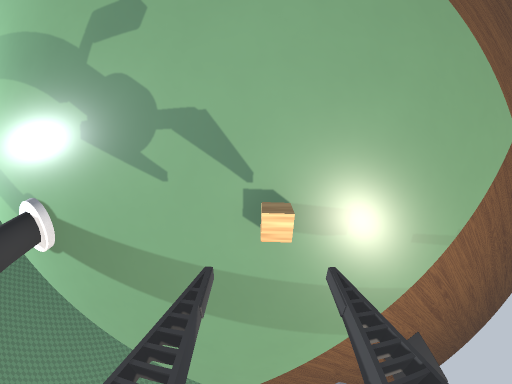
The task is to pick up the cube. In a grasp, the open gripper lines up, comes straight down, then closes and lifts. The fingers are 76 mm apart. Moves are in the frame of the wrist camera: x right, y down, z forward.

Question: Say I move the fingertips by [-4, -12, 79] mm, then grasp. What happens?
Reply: It slips out as the fingers close.

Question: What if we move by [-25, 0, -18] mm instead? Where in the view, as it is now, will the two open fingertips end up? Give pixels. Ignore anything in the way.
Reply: [169, 279] and [295, 285]

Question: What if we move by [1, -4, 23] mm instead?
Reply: [219, 257] and [318, 258]

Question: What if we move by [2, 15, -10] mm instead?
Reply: [214, 299] and [331, 299]

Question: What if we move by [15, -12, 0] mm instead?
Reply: [236, 256] and [348, 254]

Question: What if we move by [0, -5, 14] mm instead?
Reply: [217, 258] and [321, 259]

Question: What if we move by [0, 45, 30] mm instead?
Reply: [223, 308] and [311, 308]

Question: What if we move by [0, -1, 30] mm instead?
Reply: [220, 258] and [315, 259]

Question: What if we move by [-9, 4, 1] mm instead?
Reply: [201, 276] and [313, 278]
